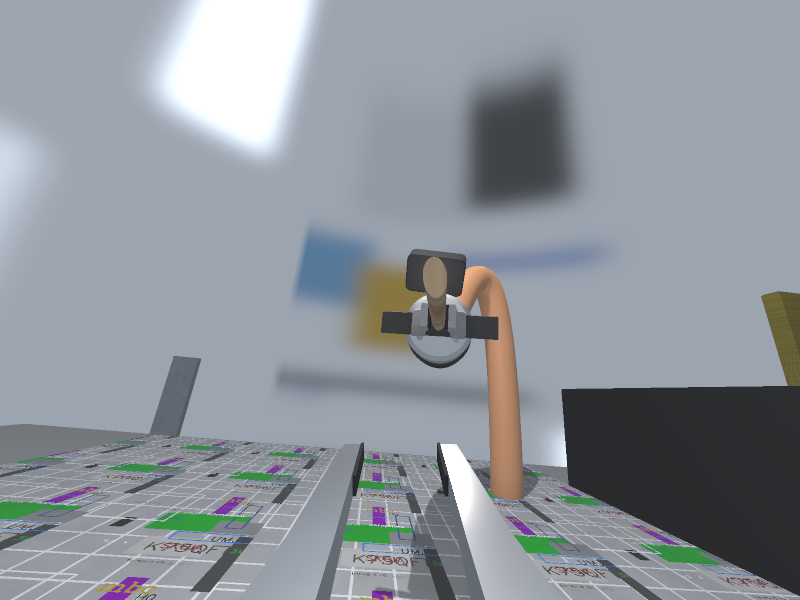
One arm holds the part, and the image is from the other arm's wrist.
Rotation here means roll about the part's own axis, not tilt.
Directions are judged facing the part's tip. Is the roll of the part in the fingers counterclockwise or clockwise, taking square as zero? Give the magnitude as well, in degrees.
7.3° counterclockwise
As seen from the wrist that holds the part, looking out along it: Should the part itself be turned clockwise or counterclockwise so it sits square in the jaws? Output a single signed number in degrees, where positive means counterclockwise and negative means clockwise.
7.3
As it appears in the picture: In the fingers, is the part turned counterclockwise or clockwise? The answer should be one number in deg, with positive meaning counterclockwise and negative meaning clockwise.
7.3
